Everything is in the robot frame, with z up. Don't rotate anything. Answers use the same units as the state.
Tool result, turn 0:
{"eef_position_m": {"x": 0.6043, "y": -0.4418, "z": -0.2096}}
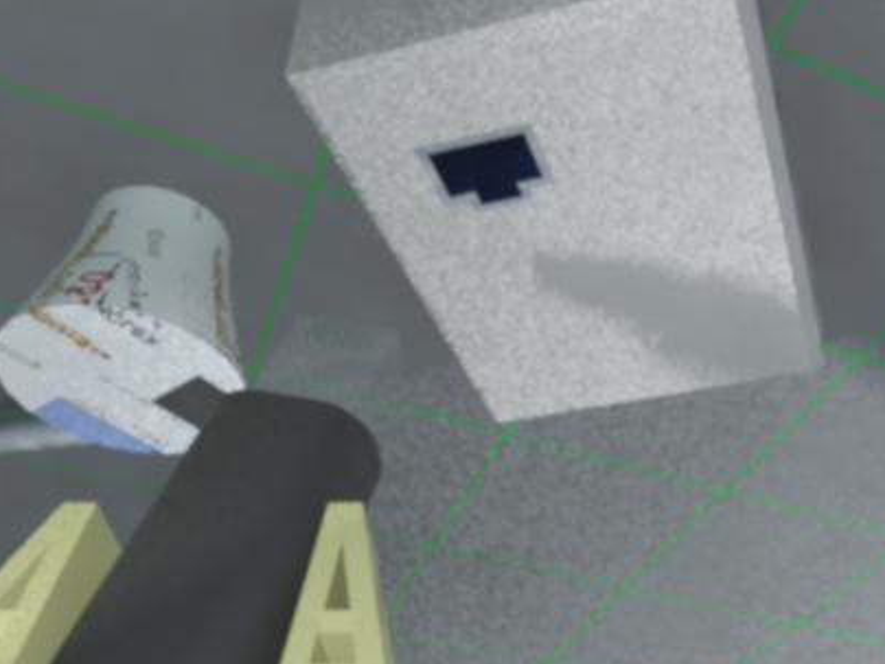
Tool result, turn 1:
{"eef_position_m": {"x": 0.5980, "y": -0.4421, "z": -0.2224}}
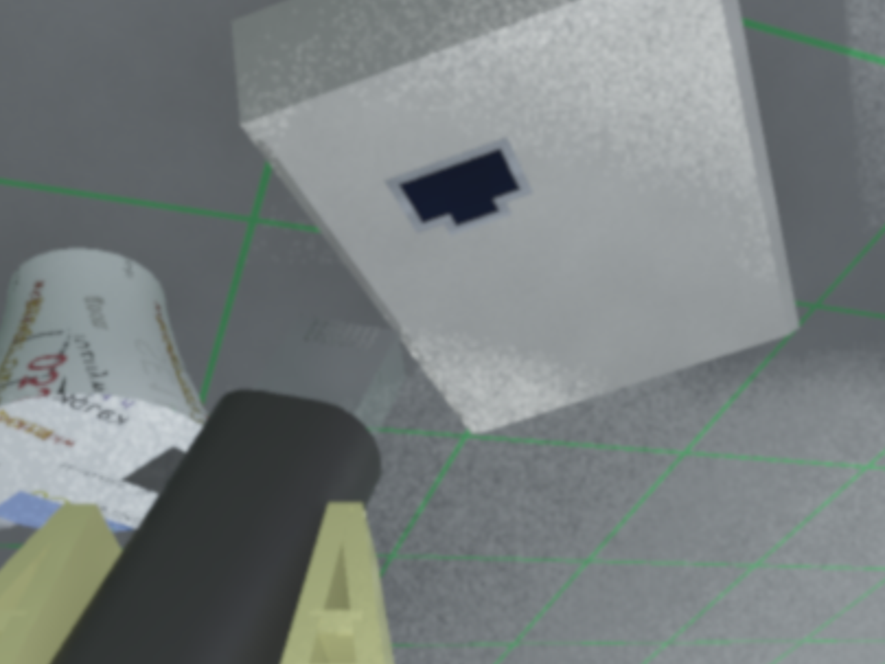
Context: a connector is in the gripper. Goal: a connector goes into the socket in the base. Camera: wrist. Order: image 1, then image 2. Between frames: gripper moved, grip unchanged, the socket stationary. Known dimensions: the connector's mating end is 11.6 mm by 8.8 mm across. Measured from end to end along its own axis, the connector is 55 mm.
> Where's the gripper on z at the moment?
-0.2224
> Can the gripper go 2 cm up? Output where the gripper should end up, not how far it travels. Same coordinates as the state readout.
{"x": 0.5980, "y": -0.4421, "z": -0.2024}
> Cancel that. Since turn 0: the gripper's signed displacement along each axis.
{"x": -0.0063, "y": -0.0003, "z": -0.0128}
